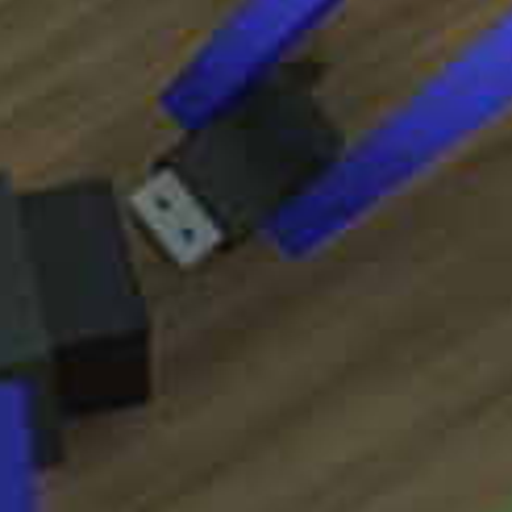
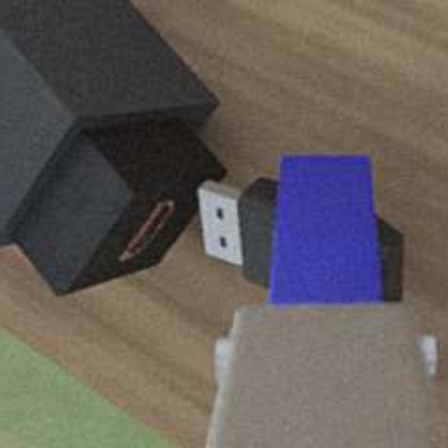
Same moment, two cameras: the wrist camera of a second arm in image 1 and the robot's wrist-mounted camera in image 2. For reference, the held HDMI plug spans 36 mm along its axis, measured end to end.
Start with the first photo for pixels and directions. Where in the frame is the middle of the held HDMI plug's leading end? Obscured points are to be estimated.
[151, 238]

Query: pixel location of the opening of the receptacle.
[129, 284]

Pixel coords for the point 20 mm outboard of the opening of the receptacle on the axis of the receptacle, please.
[256, 257]

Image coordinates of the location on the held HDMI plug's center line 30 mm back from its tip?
[284, 133]

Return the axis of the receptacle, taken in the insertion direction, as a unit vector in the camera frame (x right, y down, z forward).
[-0.97, 0.21, -0.06]

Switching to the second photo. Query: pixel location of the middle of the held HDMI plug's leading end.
[208, 213]

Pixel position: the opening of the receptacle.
[149, 229]

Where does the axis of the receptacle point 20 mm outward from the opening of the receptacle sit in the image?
[219, 314]

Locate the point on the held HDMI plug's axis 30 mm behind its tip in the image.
[359, 265]

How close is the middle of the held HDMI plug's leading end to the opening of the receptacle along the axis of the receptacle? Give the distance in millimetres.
6 mm

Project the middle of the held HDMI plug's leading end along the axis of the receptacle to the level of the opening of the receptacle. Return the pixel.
[189, 190]

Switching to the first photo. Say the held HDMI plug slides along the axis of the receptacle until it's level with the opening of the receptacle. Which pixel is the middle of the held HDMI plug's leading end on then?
[115, 245]

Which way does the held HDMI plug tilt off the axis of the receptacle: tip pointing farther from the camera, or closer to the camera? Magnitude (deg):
Closer, 19°

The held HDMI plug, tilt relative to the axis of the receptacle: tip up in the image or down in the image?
Down

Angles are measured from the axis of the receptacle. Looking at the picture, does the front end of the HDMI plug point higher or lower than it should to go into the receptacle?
lower

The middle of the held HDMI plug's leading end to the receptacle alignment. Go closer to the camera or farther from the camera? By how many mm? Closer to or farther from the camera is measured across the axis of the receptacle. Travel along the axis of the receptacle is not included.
Closer, 8 mm

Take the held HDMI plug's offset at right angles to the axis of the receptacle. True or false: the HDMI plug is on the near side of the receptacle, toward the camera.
False

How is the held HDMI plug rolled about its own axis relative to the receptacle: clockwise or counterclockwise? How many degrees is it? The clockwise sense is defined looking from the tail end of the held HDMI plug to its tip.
Counterclockwise, 22°

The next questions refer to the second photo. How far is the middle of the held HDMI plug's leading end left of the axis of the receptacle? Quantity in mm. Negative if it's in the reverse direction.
-10

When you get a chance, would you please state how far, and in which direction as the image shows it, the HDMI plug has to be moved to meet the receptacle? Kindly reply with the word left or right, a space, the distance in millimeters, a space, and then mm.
left 10 mm

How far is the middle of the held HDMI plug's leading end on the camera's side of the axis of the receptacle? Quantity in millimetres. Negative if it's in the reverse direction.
3
